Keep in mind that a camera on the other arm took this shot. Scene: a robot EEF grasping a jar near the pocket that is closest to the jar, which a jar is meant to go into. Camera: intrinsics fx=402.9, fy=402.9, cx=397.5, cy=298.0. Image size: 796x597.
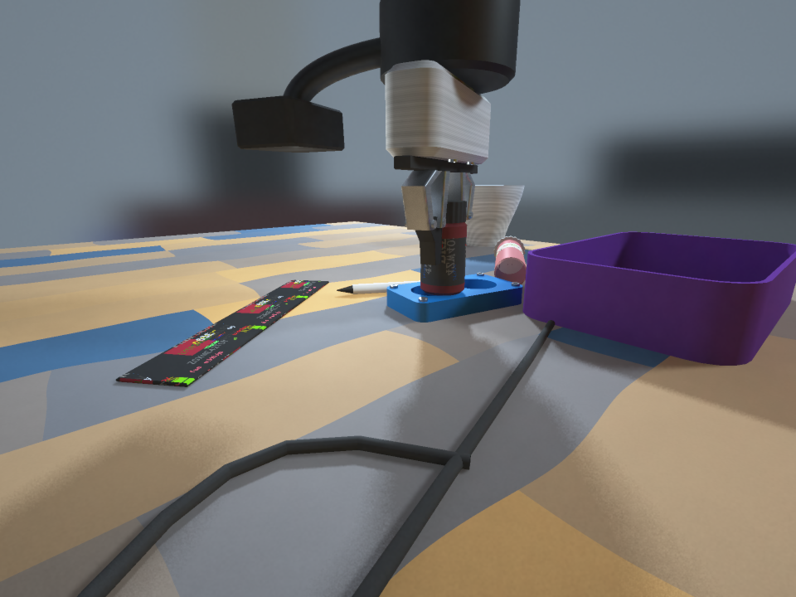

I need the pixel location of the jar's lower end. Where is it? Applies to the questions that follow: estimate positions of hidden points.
(442, 290)
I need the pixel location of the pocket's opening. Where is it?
(433, 290)
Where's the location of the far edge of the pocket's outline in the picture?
(433, 284)
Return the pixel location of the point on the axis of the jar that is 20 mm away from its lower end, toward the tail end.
(443, 259)
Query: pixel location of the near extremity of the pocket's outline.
(432, 296)
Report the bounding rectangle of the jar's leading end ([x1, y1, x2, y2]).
[423, 286, 461, 295]
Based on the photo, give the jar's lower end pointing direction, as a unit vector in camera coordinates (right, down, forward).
[0.00, 0.96, 0.27]
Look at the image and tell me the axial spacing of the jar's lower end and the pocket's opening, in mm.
1.1
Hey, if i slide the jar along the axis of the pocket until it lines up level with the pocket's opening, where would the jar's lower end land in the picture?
(442, 292)
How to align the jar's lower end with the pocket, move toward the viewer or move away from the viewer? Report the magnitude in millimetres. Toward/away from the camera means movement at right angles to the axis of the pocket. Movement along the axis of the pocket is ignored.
Can't tell exactly from this view: somewhere between 3.0 mm away and 15.0 mm away. I'd look again from closer, or from another side.
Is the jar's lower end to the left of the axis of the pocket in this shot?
no
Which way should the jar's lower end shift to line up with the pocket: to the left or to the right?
left
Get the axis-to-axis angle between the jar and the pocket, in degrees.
0
